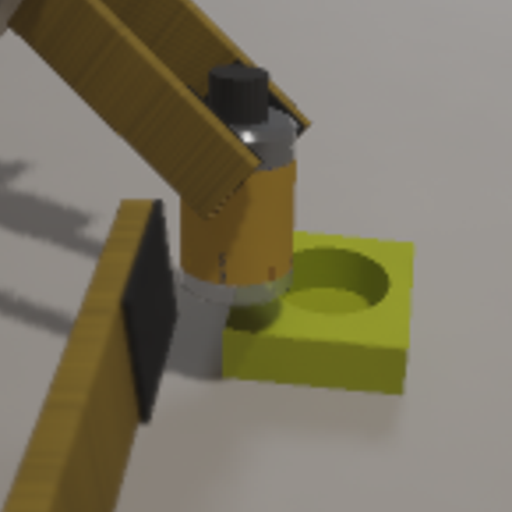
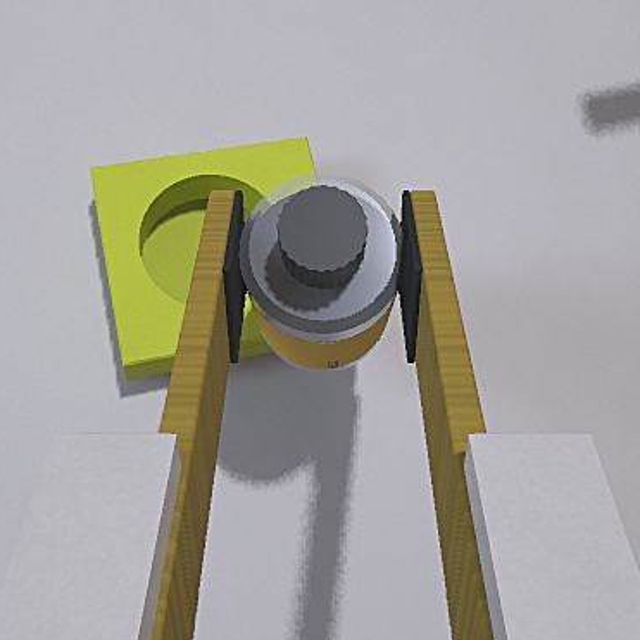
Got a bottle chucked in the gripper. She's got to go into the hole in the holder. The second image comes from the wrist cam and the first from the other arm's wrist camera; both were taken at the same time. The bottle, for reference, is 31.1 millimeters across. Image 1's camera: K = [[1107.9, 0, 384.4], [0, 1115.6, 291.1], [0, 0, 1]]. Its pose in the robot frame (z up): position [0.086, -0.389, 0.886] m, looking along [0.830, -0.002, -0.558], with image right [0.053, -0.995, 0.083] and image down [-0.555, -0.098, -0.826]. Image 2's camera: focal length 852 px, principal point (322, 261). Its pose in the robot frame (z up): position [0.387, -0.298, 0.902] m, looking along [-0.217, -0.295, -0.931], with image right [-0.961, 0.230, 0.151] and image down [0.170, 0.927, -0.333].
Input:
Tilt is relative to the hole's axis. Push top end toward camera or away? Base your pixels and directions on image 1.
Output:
toward
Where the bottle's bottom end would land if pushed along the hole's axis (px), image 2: (317, 319)
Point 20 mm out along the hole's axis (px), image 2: (214, 209)
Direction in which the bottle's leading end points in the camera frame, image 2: [0.00, 0.28, 0.96]
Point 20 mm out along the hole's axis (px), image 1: (334, 222)
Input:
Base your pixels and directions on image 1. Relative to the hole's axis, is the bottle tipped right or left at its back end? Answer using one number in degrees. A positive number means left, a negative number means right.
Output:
0
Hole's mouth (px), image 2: (212, 240)
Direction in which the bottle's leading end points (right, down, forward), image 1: [-0.07, 0.91, 0.42]
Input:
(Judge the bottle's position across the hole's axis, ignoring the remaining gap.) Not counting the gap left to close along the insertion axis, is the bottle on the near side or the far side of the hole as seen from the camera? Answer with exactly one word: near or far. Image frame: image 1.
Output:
near
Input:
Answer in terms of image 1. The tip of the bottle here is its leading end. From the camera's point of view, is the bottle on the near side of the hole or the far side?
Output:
The near side.
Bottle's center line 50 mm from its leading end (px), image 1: (238, 112)
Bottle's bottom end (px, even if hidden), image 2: (322, 309)
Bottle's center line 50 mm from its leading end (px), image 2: (322, 246)
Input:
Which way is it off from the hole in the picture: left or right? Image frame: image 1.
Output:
Left
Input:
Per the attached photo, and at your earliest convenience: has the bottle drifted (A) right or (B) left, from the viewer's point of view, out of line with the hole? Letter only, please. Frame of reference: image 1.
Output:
B
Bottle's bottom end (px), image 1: (236, 286)
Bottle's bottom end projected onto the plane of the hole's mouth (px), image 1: (236, 312)
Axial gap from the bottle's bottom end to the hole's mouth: 8.9 mm
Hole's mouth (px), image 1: (330, 279)
